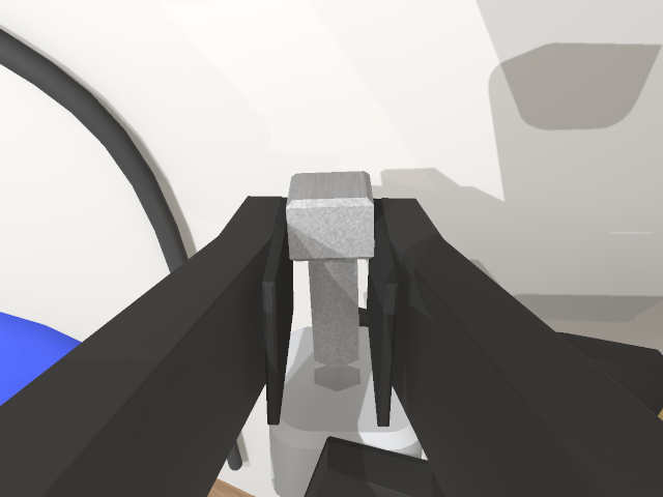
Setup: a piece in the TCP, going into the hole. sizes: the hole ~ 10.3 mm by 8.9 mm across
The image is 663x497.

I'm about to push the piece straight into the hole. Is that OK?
No. Tilt the piece's tail end 3° right and 4° away from the camera, pivoting on its tip. Move the piece 3.4 mm away from the camera. Then push it straight in.
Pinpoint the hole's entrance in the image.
(337, 374)
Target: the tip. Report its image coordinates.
(336, 352)
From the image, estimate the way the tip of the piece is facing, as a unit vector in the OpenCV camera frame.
[0.04, 0.88, 0.46]
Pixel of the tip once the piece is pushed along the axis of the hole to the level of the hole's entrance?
(336, 385)
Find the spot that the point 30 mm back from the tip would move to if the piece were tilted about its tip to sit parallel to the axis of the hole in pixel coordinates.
(340, 206)
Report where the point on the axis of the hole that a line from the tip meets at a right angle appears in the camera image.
(337, 342)
